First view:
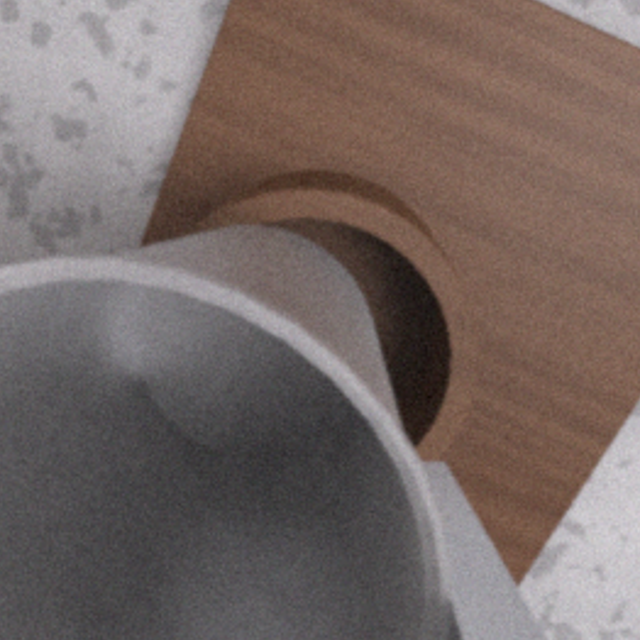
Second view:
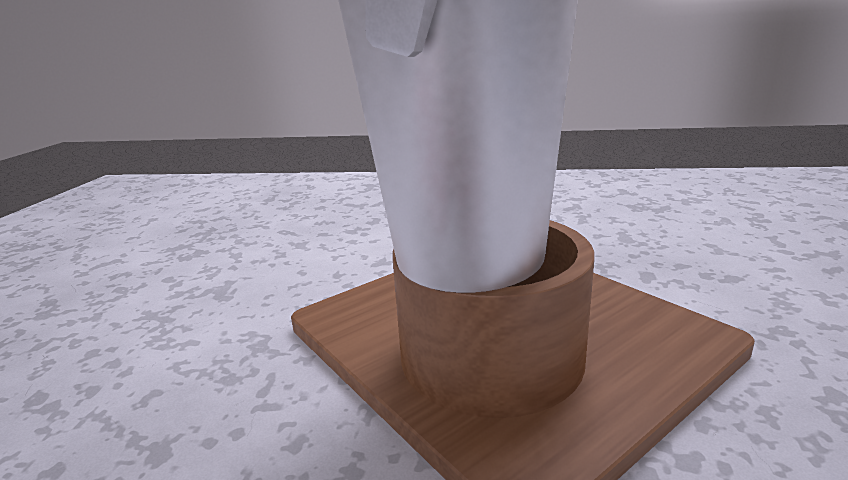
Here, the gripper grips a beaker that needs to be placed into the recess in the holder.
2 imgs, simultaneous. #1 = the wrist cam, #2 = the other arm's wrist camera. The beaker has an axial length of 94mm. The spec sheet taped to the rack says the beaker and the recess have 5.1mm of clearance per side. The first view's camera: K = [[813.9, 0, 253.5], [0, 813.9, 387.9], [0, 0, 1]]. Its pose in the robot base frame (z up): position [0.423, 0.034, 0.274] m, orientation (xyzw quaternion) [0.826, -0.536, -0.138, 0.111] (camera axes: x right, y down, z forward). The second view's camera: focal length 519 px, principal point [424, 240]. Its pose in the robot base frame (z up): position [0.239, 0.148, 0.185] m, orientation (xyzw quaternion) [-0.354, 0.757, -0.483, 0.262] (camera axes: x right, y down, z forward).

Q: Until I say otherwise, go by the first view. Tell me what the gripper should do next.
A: Tilt the beaker's tail end 3° right, pivoting on its leading end. Move the beaker 11.9 mm right. Then guide it straight in.
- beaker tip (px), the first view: [251, 348]
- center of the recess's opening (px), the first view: [303, 364]
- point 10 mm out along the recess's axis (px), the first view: [301, 378]
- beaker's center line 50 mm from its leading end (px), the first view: [201, 435]
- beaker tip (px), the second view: [469, 253]
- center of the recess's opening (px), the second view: [490, 247]
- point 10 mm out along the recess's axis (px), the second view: [490, 222]
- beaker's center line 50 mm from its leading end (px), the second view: [463, 117]
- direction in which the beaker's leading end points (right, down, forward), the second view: [0.08, 0.90, 0.44]
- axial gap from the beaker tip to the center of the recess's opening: 1.6 mm
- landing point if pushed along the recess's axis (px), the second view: [469, 257]
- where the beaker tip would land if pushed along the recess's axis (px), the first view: [252, 346]
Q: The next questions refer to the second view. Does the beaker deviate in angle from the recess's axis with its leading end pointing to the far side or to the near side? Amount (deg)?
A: far side, 3°
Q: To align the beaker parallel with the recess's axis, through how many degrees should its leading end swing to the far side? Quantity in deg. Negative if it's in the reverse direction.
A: -3
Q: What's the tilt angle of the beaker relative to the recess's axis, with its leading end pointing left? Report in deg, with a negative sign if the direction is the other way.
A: -1
